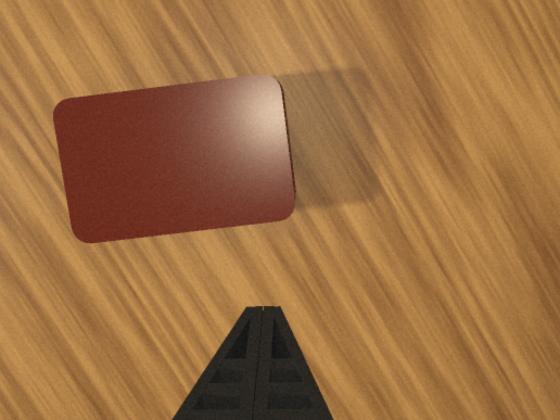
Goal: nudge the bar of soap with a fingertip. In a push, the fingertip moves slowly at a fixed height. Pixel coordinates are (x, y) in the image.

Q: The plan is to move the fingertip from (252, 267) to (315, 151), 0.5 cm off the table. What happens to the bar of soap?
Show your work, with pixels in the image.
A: In the image, it goes mostly up.
The center of mass is at (181, 156). Projected to the push's height, it's at (185, 155).
The push's line passes right of the center of mass.
Pushing up, right of the center of mass, turns it counterclockwise.
Answer: It slides, and turns counterclockwise by about 25° (seen from above).
